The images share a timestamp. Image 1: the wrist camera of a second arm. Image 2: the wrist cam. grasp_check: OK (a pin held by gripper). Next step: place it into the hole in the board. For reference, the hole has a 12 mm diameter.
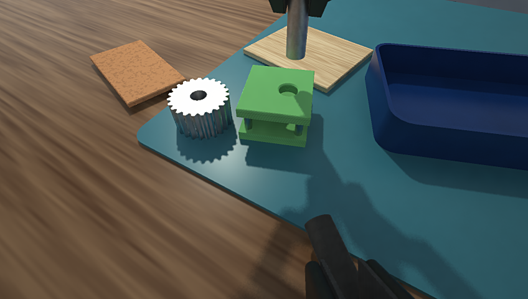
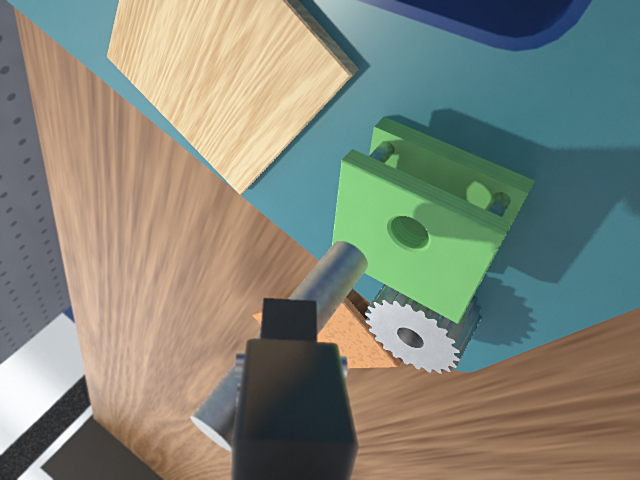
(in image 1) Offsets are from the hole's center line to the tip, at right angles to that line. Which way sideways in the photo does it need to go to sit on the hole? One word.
left

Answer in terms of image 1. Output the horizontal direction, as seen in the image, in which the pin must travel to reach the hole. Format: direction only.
left

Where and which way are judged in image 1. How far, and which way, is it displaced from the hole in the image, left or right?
2 mm right

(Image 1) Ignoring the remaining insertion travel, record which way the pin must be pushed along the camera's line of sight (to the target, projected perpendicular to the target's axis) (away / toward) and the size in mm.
Toward, 9 mm

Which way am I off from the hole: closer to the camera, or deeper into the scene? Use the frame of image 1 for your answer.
Deeper into the scene.

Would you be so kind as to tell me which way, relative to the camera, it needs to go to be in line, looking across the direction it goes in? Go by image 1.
Toward the camera

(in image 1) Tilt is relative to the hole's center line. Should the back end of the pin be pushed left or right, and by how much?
Right, 2°
